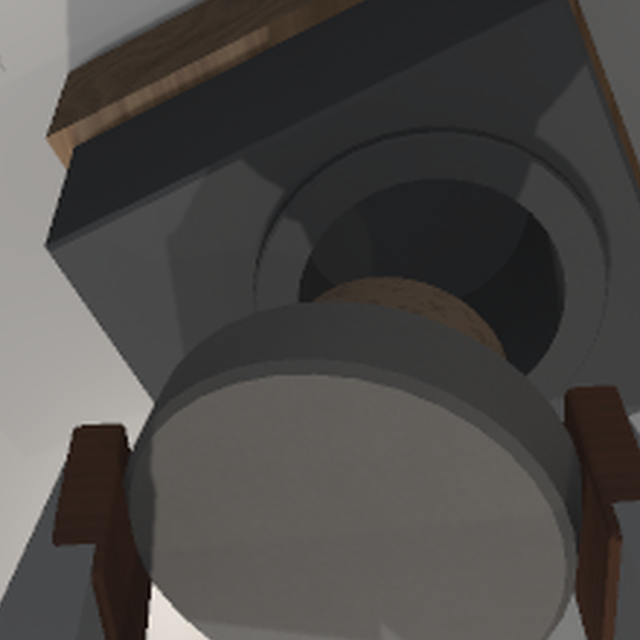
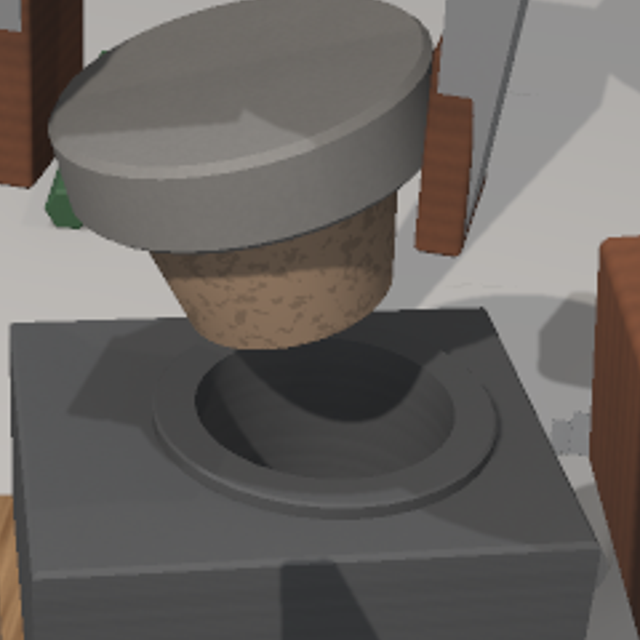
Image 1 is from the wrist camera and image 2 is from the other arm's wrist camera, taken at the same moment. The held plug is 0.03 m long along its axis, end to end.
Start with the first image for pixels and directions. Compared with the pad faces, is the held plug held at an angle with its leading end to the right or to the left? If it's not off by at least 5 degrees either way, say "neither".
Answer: right
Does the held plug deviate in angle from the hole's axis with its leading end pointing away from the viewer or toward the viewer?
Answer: toward
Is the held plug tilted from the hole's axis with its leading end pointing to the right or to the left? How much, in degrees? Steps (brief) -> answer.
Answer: Leading end at (396, 373)
30 mm back along its center line: (343, 551)
If it were straight, that would be at (419, 534)
The difference has a component of 78.1 px to the left
At about 10.03 px/mm, that's 78.1 / 10.03 = 7.8 mm
Its tail end leans asin(7.8 / 30) = 15° that way, so its leading end points to the right
=> 15 degrees right
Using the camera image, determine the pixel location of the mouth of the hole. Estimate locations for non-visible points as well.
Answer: (432, 304)
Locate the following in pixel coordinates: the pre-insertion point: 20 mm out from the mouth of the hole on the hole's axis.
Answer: (448, 390)
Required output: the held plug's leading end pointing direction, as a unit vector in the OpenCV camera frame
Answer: [0.19, -0.66, 0.72]
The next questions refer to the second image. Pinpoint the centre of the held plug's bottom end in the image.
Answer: (290, 291)
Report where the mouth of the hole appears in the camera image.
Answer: (325, 404)
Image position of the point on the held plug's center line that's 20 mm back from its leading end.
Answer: (256, 151)
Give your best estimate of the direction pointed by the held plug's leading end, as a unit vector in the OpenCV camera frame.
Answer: [0.21, 0.81, 0.55]
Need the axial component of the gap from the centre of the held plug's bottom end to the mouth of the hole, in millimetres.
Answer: 15.8
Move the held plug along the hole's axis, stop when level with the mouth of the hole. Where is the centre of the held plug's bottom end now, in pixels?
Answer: (283, 396)
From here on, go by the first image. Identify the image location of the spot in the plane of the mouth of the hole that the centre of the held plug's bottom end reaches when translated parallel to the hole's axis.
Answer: (387, 307)
